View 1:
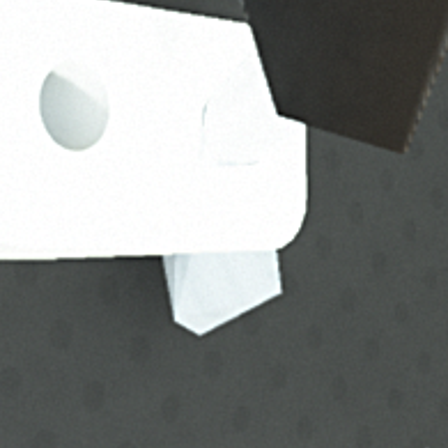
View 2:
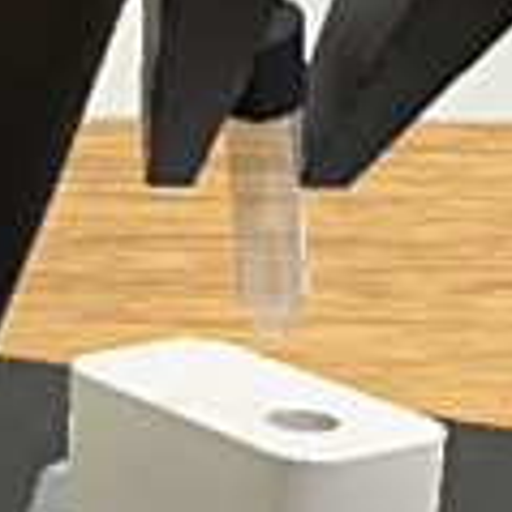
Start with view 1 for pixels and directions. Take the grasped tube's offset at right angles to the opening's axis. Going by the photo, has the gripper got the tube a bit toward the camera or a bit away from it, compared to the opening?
A bit away from the camera, 11.4 mm.
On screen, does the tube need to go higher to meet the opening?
Yes
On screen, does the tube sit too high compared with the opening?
No
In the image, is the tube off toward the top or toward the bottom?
Bottom
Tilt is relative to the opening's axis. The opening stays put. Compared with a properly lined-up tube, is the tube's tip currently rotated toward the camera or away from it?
The tip is rotated 12.6° away from the camera.
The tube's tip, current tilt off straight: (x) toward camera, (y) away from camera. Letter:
y
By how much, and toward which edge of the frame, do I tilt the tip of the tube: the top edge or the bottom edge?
23.9° toward the top edge
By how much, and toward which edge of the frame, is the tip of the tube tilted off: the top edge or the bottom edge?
23.9° toward the bottom edge
